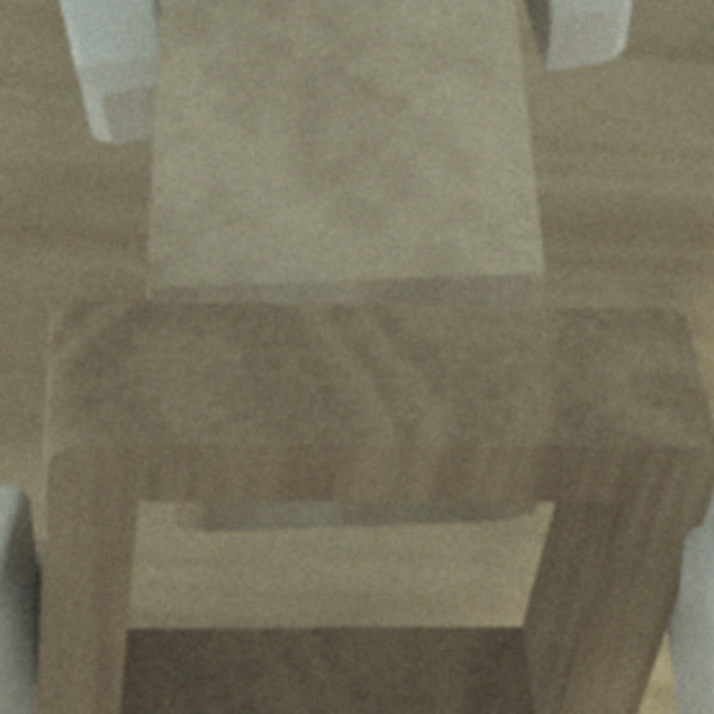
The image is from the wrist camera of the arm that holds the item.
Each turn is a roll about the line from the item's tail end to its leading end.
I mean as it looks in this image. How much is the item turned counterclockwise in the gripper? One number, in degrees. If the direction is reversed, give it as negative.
-8

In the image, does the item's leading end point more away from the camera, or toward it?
away

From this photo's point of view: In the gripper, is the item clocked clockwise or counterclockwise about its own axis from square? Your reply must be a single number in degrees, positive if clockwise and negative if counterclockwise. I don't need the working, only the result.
8

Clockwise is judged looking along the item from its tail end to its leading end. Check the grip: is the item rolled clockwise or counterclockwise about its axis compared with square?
clockwise
